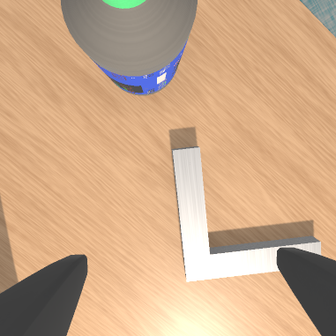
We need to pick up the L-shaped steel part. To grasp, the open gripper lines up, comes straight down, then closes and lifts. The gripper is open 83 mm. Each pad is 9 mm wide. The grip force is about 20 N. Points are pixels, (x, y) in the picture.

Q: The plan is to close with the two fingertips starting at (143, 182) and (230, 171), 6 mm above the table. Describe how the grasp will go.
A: It swings in the fingers, since they grip too far from its center of mass.
